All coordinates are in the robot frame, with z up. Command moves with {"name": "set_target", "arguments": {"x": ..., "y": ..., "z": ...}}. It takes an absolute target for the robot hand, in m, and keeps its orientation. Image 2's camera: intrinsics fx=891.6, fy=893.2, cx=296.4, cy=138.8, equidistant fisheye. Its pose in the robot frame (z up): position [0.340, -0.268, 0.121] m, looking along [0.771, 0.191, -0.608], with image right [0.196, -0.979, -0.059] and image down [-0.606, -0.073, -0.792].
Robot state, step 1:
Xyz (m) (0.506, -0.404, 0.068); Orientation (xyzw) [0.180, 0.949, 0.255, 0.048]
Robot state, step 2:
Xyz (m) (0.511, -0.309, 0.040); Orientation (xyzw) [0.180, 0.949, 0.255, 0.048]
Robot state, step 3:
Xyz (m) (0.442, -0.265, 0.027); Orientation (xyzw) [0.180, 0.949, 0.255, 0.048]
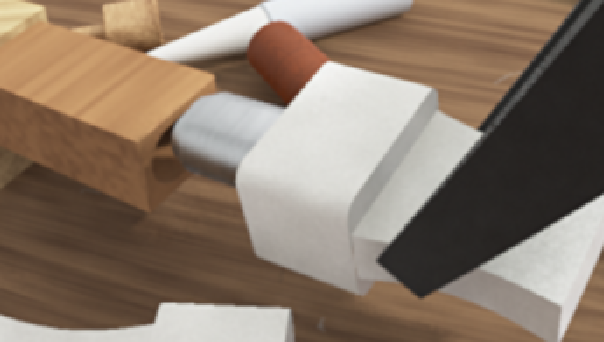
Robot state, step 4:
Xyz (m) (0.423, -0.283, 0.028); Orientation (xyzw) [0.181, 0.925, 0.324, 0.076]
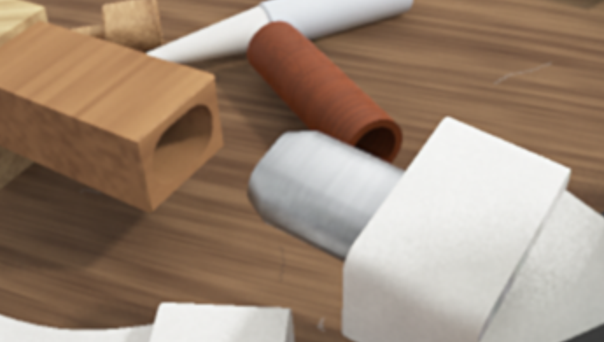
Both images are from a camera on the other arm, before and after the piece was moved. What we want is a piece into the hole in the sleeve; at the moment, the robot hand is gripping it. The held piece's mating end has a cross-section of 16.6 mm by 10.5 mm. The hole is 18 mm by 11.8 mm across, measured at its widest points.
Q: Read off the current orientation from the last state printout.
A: [0.181, 0.925, 0.324, 0.076]
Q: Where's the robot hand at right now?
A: (0.423, -0.283, 0.028)
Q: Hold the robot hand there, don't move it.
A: {"name": "set_target", "arguments": {"x": 0.423, "y": -0.283, "z": 0.028}}
